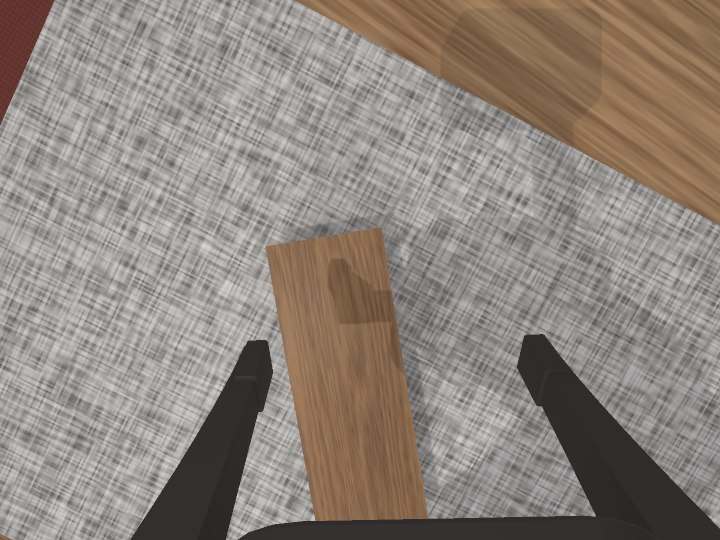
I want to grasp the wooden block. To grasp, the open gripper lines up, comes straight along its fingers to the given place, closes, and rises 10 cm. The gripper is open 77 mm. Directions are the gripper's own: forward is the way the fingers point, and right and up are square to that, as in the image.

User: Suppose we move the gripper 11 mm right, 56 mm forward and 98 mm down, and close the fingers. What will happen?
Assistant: A finger hits the wooden block on the way in.

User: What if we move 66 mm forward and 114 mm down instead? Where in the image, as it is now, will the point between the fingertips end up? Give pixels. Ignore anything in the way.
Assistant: [381, 425]

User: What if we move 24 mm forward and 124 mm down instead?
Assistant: [385, 504]
